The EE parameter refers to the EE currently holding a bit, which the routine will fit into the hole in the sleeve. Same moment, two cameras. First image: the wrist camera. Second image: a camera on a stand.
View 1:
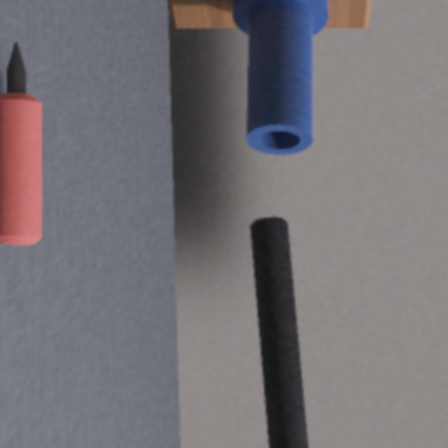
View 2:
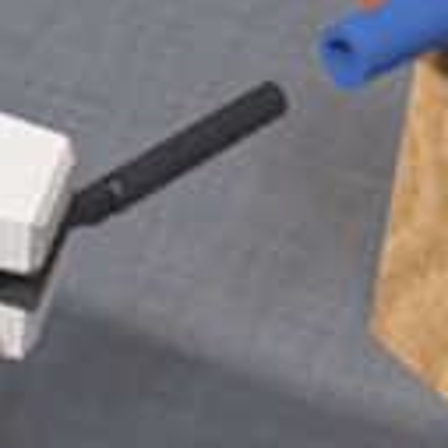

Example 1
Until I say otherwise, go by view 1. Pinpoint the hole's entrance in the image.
(279, 140)

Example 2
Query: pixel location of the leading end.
(268, 220)

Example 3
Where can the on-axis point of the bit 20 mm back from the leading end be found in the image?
(284, 396)

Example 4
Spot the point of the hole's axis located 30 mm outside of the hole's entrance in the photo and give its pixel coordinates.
(277, 392)

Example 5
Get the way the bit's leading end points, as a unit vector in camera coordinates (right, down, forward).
[-0.09, -0.98, 0.18]

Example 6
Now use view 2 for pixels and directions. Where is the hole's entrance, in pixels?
(342, 57)

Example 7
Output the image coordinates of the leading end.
(275, 97)

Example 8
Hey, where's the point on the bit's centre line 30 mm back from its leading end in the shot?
(97, 203)

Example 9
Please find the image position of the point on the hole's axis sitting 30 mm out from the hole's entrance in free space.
(139, 156)

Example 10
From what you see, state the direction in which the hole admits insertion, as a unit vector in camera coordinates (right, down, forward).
[0.78, -0.31, 0.54]

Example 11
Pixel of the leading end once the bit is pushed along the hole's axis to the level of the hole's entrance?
(341, 65)

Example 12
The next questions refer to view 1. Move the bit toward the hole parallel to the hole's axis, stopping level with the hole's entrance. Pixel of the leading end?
(269, 140)

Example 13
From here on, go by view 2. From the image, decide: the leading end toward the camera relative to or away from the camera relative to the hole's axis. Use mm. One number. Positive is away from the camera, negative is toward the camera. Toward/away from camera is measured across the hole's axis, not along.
0.9

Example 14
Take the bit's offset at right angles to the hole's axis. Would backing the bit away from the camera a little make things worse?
Yes

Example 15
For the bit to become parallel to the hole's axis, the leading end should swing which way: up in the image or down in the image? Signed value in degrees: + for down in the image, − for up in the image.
3.3

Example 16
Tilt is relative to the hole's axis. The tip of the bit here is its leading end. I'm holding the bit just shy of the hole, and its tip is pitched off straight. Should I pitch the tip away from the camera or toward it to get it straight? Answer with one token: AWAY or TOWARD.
TOWARD

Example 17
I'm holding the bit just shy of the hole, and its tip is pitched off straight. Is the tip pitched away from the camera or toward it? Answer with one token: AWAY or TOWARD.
AWAY

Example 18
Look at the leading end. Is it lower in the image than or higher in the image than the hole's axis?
Lower

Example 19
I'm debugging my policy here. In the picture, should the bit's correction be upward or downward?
Upward

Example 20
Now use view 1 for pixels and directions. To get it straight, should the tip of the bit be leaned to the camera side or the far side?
Lean it 8.5° to the far side.

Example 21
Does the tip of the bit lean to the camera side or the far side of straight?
It leans to the camera side, by 8.5°.
